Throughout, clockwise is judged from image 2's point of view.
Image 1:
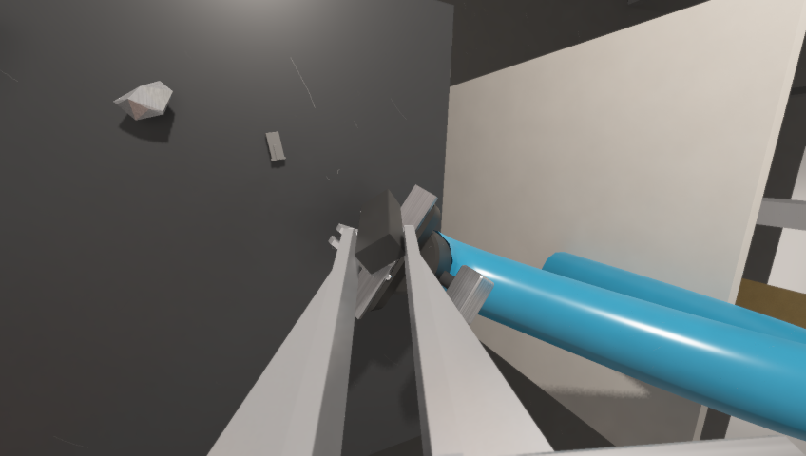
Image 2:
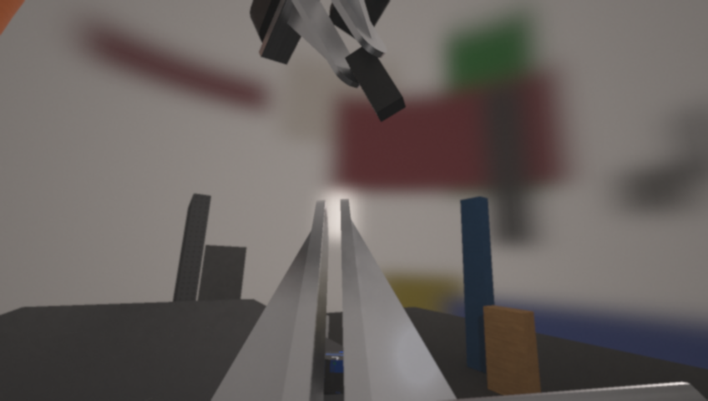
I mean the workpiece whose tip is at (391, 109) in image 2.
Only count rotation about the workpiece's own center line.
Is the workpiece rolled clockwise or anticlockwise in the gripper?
Clockwise

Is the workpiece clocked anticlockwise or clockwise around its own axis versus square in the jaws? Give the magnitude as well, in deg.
Clockwise, 31 deg

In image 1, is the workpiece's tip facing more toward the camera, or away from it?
Away
